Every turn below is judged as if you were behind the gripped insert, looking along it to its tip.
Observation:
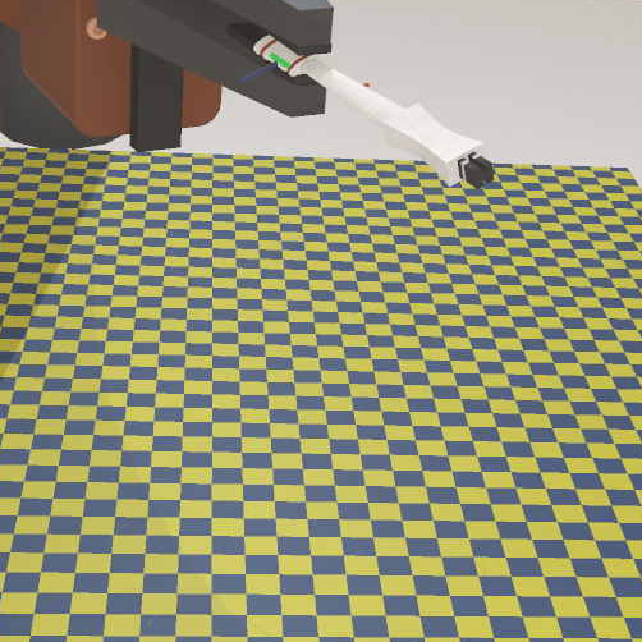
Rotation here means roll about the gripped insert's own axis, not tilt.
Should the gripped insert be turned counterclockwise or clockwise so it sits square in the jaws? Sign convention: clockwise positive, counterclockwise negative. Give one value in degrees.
-18

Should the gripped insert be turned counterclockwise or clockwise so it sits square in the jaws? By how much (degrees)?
18 deg counterclockwise
